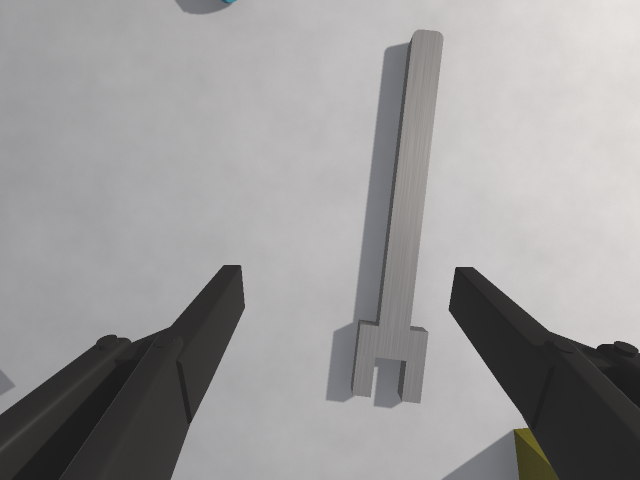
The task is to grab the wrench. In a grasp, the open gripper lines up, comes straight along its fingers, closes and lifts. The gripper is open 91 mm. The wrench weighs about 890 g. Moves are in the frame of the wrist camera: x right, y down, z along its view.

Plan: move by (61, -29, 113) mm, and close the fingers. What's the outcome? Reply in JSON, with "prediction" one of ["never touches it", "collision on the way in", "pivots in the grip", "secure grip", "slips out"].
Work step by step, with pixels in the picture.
Open fingertips: (353, 229) and (466, 230)
Their height above the table: 7 mm
Way in: clear.
The fingers overlap it by 12 mm from their tips.
Width at the pads: 26 mm
Once gripped, the pads press on it about 5° from head-on.
Weight: about 890 g
Center of mass: (403, 231)
The pads can hold that.
Answer: {"prediction": "secure grip"}

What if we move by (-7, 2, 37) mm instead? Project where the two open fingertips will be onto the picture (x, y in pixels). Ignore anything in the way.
(248, 281) and (411, 283)

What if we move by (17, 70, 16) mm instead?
(285, 424) and (471, 427)

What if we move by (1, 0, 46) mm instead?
(265, 275) and (420, 276)

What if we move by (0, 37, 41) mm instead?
(261, 340) and (420, 342)

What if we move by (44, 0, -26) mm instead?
(348, 298) and (610, 301)

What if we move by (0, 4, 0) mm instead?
(243, 296) and (451, 299)

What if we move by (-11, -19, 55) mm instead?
(247, 243) and (395, 244)

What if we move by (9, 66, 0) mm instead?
(263, 438) and (471, 442)
